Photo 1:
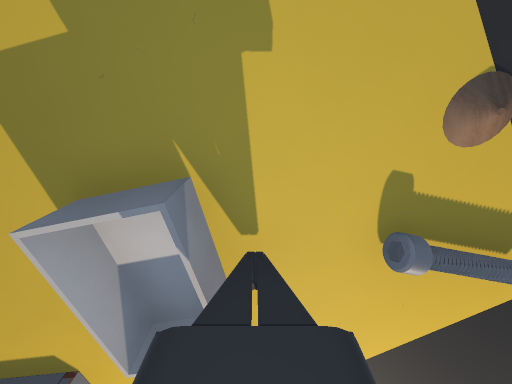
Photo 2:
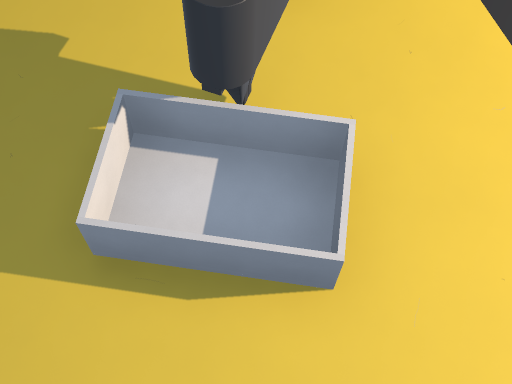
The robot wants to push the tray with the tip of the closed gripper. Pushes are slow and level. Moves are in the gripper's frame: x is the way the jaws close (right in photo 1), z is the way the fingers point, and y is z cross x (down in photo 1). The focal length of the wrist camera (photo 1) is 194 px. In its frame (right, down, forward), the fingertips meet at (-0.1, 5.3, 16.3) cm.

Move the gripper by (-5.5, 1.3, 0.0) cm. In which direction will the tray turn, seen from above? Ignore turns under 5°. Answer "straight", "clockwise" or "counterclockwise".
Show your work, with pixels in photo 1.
The push goes from (255, 254) to (190, 266).
In photo 1, it goes mostly left.
The center of mass is at (160, 277). Projected to the push's height, it's at (164, 270).
The push's line passes through the center of mass.
Pushing left, through the center of mass, slides it with almost no turn.
Answer: straight

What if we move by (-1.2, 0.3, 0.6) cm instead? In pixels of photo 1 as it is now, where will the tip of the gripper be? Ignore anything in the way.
(241, 253)

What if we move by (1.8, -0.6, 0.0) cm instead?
(276, 249)
